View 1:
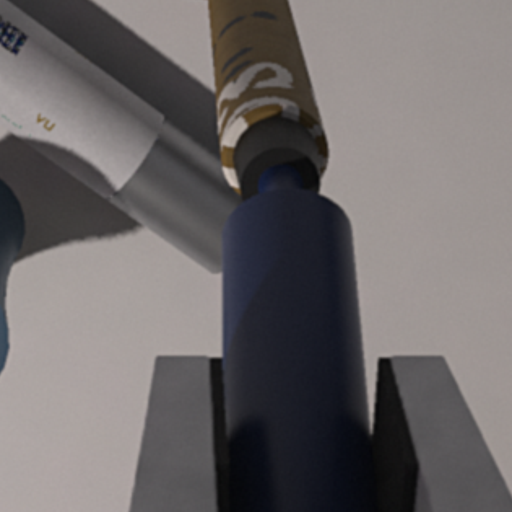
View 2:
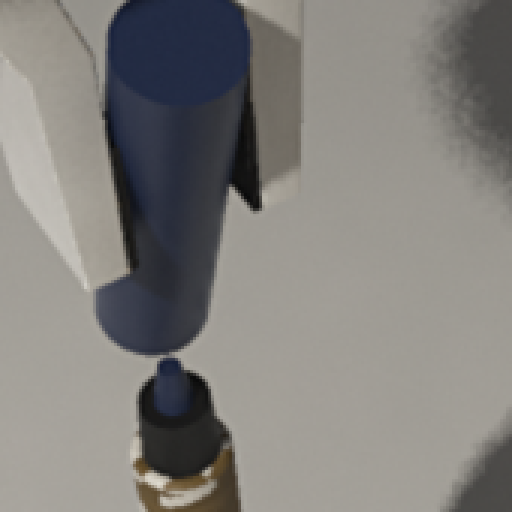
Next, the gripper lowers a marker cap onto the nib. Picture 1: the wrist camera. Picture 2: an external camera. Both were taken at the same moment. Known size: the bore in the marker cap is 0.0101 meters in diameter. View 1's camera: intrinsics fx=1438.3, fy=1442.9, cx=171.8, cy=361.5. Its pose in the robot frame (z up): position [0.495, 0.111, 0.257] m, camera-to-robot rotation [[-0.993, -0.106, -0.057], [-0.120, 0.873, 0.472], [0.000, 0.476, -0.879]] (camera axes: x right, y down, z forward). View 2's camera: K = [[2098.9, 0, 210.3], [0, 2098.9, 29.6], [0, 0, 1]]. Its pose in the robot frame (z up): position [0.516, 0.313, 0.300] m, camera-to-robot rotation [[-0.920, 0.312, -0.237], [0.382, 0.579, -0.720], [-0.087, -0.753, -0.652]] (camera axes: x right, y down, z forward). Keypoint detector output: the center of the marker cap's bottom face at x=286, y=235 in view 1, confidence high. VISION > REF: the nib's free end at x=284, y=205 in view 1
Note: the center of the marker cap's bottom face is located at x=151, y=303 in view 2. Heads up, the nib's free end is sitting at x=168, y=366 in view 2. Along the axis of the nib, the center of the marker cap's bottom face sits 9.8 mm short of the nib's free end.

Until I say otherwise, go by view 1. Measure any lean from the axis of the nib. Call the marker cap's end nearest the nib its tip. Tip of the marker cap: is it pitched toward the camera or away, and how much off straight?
Toward, 19°
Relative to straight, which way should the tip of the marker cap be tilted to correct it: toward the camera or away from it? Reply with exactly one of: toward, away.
away
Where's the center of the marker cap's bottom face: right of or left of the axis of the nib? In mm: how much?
left, 0.2 mm
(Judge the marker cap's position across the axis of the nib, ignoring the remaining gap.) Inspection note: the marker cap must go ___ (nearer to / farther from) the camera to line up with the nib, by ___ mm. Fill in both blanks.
Farther from, 1.0 mm
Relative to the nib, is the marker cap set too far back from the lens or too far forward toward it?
Too far forward toward the lens, 1.0 mm.
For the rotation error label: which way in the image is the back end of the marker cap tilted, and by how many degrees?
Left, 5°
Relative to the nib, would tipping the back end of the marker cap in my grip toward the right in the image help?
Yes
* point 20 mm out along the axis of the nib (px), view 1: x=299, y=291
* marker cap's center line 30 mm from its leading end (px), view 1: x=299, y=488
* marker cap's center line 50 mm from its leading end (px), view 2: x=176, y=71
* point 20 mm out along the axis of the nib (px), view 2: x=149, y=242
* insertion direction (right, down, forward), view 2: [0.09, 0.75, 0.65]
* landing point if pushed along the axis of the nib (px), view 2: x=161, y=362
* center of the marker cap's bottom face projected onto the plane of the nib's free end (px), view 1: x=280, y=197
